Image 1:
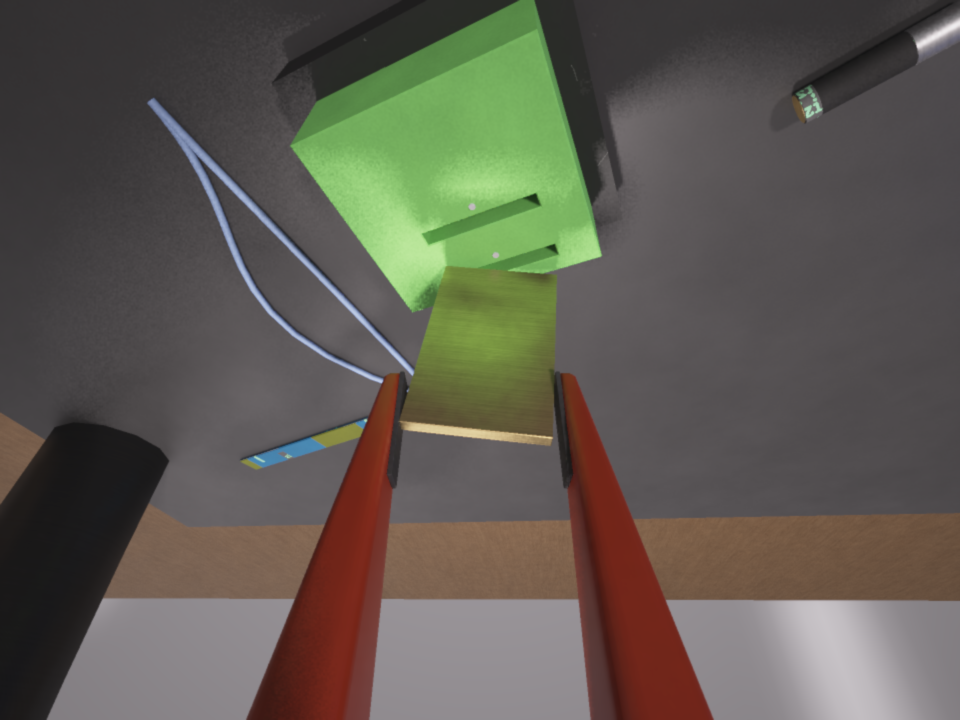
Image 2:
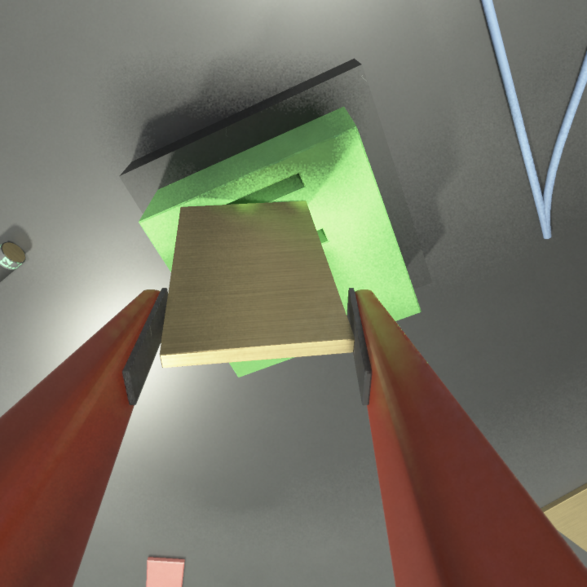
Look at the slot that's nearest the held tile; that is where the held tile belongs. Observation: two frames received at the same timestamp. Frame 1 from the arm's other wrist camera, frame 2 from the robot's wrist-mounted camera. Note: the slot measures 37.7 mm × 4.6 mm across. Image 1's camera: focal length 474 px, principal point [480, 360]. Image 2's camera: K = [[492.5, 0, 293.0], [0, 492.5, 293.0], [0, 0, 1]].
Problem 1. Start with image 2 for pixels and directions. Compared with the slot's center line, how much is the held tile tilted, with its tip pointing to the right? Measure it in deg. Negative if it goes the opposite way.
-6

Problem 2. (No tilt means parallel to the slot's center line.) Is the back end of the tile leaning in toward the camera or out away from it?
away

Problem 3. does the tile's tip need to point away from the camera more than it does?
yes

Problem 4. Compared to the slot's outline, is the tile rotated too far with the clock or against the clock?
with

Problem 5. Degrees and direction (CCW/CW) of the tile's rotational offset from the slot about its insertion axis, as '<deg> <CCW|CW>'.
23 CW
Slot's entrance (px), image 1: [501, 267]
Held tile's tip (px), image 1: [500, 274]
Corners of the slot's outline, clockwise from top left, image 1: [448, 278], [554, 244], [558, 255], [453, 287]
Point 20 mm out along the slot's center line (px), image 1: [501, 309]
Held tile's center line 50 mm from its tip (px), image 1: [482, 389]
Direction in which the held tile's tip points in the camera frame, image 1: [0.13, -0.72, 0.68]
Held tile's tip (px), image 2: [244, 208]
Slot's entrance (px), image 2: [243, 205]
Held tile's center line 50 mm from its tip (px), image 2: [255, 310]
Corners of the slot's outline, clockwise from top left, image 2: [184, 222], [298, 173], [304, 187], [192, 235]
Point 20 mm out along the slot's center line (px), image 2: [239, 232]
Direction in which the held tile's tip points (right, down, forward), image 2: [-0.13, -0.57, 0.81]
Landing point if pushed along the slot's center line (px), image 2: [245, 204]
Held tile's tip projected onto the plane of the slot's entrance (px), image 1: [500, 267]
